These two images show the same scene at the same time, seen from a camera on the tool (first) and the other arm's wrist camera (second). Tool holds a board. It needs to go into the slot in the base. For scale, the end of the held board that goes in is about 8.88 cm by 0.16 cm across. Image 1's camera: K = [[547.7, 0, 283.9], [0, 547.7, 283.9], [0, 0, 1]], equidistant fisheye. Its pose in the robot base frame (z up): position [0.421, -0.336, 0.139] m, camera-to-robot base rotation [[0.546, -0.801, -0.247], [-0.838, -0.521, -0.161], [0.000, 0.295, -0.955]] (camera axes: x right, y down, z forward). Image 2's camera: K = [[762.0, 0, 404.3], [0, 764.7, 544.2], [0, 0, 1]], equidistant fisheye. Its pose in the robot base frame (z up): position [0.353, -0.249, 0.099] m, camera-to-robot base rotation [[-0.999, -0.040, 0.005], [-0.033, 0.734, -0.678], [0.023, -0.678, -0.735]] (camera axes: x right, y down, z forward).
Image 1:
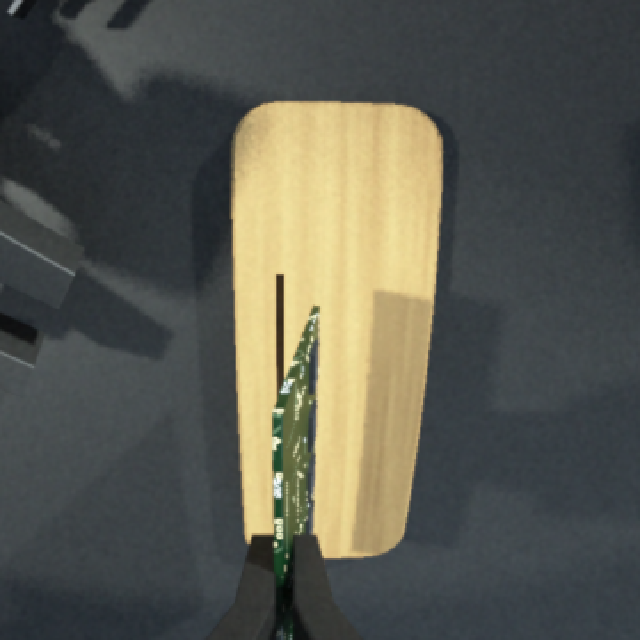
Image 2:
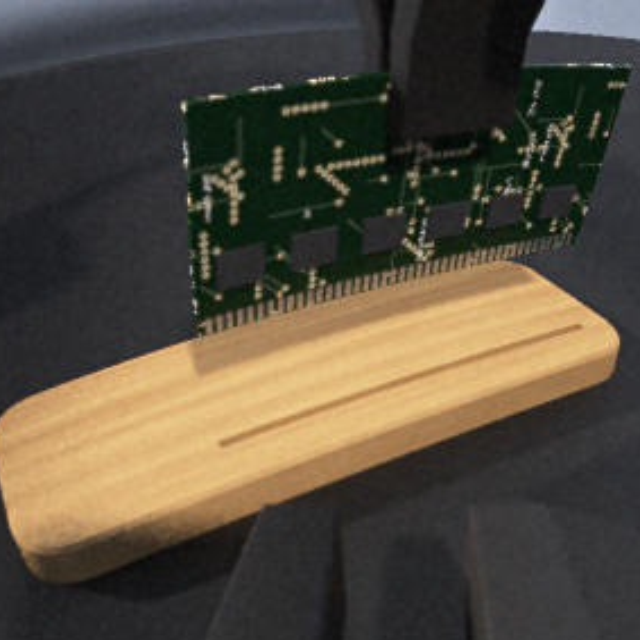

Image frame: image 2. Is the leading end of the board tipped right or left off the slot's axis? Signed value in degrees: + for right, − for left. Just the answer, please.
-6.2
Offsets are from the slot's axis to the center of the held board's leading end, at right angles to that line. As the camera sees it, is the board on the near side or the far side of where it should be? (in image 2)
the far side
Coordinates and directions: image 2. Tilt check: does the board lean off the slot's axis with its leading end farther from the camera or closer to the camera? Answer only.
Farther
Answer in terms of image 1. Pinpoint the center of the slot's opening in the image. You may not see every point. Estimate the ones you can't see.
(280,428)
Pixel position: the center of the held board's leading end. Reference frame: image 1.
(312,471)
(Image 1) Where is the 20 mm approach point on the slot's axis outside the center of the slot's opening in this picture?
(280,471)
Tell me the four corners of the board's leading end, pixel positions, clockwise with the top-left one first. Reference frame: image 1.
(313,314), (320,314), (311,581), (305,580)
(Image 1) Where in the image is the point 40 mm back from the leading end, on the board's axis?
(284,590)
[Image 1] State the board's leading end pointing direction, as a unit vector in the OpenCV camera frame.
[0.18, -0.30, 0.94]
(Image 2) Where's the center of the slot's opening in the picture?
(422,374)
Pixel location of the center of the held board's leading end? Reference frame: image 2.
(408,278)
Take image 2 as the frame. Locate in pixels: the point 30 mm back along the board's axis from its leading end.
(430,146)
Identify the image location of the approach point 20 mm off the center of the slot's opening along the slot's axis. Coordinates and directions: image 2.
(425,289)
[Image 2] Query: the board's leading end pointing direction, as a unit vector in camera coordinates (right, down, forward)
[-0.13, 0.56, 0.82]
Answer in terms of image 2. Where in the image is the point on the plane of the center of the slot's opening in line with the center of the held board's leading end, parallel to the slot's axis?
(406,354)
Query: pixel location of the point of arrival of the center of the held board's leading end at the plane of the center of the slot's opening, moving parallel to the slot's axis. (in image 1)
(309,432)
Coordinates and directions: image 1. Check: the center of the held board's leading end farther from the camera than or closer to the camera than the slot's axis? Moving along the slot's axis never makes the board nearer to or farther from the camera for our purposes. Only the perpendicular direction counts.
Farther
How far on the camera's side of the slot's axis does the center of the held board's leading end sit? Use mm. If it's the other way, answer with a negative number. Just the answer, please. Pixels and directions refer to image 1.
-1.5
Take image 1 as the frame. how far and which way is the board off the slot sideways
8.1 mm right
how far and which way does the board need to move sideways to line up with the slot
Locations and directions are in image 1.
8.1 mm left
